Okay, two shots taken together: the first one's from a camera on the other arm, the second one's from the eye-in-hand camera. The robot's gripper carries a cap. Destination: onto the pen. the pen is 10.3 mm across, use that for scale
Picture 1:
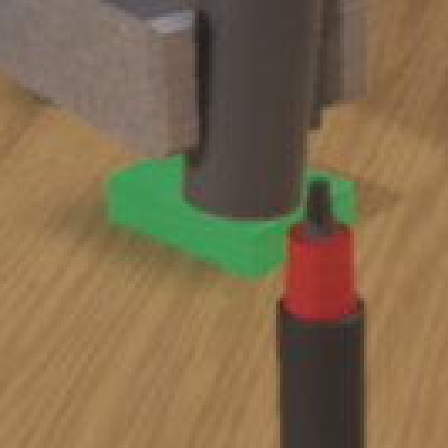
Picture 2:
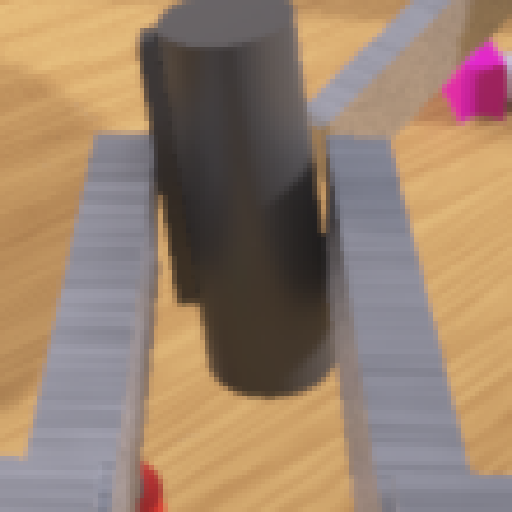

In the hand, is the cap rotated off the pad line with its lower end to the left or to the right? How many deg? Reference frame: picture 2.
Right, 7°
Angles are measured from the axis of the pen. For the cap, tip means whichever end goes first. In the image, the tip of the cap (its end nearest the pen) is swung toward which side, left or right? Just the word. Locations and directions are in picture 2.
right
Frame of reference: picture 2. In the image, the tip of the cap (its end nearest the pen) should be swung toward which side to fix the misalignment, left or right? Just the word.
left
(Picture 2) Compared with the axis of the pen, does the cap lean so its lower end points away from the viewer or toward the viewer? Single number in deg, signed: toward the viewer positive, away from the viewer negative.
+1
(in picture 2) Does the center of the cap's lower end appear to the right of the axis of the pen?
Yes
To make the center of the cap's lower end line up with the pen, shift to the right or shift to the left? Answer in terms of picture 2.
Left
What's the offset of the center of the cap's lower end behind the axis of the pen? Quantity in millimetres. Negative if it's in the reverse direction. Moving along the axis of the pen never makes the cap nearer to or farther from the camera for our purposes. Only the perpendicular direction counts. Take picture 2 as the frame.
+5.7
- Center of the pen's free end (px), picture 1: [319, 182]
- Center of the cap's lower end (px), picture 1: [241, 198]
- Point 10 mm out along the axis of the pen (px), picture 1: [318, 116]
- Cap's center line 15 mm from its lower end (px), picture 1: [250, 87]
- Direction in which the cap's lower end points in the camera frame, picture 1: [-0.10, 0.91, 0.39]
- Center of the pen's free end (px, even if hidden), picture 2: [120, 429]
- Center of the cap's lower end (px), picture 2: [273, 353]
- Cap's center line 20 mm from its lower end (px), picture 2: [250, 195]
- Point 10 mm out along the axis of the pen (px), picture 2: [117, 350]
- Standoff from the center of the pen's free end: 5.3 mm
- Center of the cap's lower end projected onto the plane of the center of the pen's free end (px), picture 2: [273, 394]
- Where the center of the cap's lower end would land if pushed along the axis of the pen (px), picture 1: [243, 234]
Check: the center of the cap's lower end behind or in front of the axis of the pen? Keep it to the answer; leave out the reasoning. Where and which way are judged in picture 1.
In front
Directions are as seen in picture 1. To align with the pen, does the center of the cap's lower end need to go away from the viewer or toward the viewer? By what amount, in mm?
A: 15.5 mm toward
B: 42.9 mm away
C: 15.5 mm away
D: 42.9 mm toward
C
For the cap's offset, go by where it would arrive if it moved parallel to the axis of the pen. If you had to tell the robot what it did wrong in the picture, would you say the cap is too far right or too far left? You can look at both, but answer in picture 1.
I'd say it's too far left.
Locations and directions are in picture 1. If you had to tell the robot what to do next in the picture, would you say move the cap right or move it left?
I'd say move it right.
